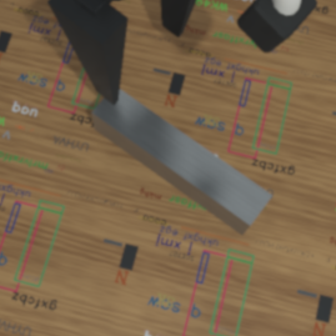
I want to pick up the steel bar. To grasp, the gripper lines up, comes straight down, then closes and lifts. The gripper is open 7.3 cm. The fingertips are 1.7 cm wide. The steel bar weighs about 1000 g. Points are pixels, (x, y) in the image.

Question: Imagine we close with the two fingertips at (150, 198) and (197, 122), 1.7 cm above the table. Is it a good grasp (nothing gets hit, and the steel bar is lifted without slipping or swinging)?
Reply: Yes.
